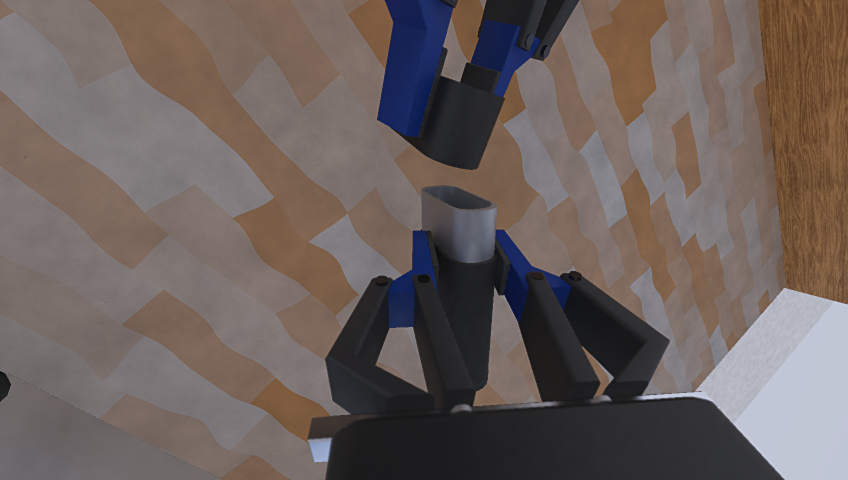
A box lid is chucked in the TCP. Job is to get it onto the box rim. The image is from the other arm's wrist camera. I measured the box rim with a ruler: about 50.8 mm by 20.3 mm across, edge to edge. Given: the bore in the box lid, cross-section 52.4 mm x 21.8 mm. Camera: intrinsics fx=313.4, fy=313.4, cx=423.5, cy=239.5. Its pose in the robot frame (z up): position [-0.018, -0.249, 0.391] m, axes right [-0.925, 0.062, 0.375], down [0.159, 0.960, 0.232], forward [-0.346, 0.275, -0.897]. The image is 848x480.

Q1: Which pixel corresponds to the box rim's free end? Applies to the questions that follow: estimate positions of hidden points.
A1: (455, 196)

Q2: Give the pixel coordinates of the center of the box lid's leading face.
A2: (429, 144)

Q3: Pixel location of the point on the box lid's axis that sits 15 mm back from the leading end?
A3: (440, 108)

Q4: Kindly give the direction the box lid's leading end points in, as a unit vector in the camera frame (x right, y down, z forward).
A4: [-0.29, 0.84, 0.46]

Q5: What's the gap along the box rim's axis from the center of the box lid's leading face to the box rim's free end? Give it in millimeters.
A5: 24 mm

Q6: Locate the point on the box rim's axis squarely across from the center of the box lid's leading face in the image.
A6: (456, 143)

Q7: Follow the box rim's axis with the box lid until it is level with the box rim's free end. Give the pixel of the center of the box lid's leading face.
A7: (430, 198)

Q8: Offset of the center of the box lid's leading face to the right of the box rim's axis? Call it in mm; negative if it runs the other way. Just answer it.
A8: -11

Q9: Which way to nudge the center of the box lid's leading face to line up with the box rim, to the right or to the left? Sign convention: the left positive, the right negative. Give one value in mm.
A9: -11

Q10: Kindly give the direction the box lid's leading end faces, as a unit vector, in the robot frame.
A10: [0.24, 0.91, -0.33]

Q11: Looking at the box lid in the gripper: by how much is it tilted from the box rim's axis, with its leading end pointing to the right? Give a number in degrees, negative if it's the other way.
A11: -18

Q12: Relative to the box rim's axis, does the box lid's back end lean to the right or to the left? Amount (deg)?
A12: Right, 18 deg

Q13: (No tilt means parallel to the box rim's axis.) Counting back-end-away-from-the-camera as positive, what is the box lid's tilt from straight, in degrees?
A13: -6 degrees

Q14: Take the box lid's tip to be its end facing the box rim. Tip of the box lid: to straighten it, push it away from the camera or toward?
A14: Toward

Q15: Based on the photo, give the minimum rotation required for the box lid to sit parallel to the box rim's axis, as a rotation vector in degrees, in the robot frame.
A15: [13, 2, 14]

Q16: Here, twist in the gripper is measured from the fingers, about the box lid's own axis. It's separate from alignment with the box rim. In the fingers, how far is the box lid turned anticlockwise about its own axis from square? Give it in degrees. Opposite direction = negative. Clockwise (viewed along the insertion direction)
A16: -16

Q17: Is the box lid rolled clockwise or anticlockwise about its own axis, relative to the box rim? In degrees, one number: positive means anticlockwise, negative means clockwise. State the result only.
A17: 6

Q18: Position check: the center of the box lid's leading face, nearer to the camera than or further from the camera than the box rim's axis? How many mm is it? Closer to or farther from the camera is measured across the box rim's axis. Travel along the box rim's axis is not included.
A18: Nearer, 4 mm

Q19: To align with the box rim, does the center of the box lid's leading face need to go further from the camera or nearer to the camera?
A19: Further
